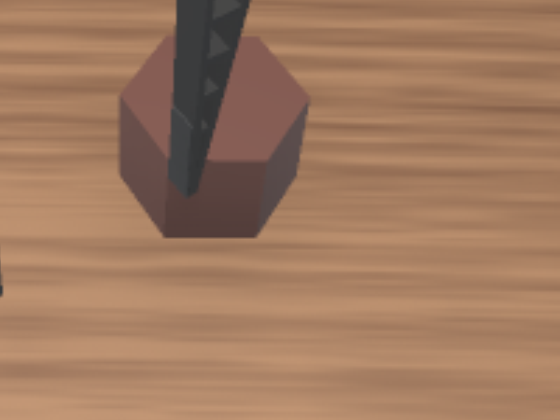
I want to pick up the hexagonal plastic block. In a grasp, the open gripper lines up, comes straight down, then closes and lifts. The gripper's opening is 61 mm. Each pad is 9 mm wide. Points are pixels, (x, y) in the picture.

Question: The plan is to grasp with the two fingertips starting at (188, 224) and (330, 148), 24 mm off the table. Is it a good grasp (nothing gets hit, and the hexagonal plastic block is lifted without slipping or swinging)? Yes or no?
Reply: No
